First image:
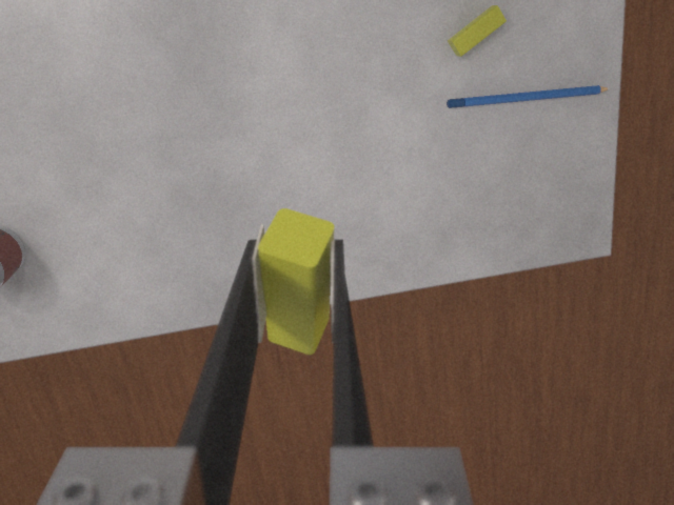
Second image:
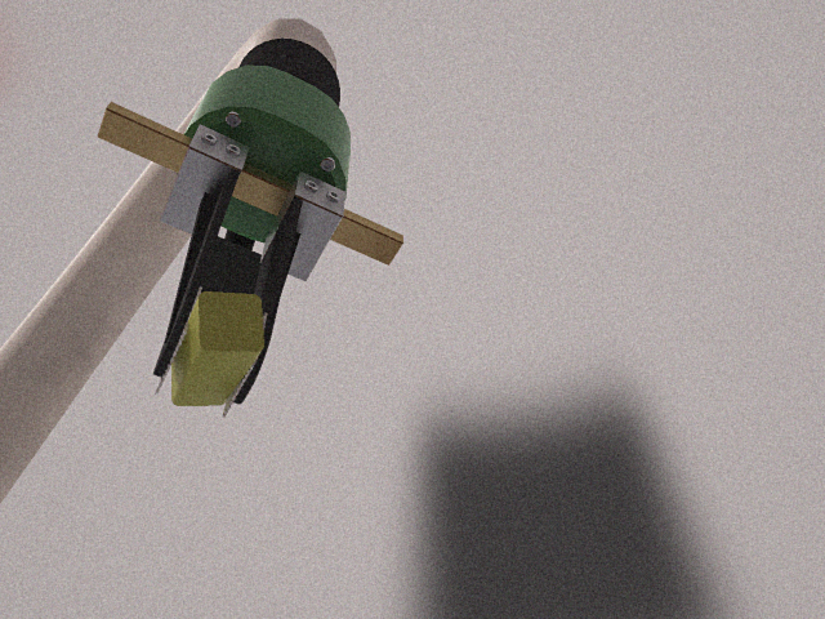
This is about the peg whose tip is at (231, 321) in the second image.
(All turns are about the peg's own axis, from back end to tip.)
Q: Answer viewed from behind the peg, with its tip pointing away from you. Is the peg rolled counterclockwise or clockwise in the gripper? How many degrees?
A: clockwise, 20 deg

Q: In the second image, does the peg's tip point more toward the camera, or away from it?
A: toward
